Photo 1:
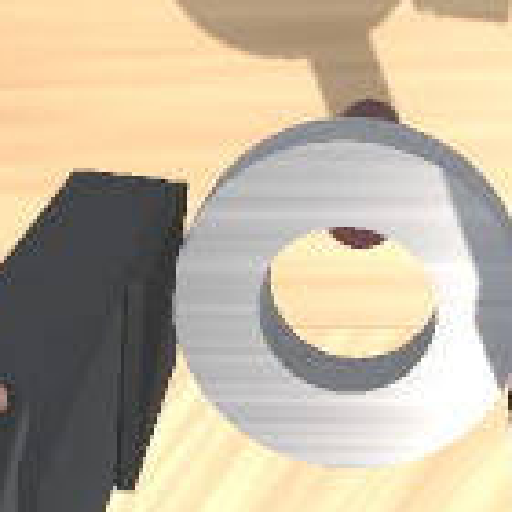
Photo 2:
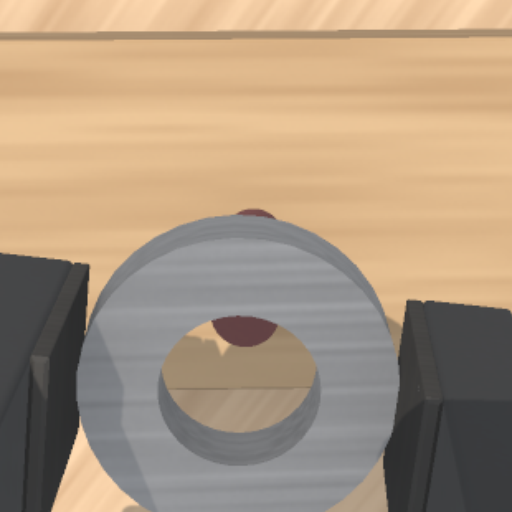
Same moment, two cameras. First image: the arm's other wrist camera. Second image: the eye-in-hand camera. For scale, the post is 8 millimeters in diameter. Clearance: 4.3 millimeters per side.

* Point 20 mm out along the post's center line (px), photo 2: x=238, y=380
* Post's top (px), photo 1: x=360, y=213
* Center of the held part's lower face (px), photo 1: x=354, y=279
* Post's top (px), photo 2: x=245, y=315
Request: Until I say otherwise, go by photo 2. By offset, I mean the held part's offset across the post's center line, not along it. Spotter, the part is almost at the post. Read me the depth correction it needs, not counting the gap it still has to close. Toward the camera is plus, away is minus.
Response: -1 mm
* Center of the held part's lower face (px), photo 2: x=239, y=361
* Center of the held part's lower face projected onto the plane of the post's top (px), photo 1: x=360, y=221
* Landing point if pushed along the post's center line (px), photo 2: x=245, y=308
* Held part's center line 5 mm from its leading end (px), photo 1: x=350, y=298
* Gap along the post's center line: 17 mm
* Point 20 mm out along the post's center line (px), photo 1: x=353, y=283
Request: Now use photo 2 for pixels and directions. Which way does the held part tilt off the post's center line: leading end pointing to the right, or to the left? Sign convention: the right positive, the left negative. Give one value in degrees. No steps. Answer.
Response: -3
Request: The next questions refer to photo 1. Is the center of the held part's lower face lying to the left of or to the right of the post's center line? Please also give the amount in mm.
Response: 0 mm
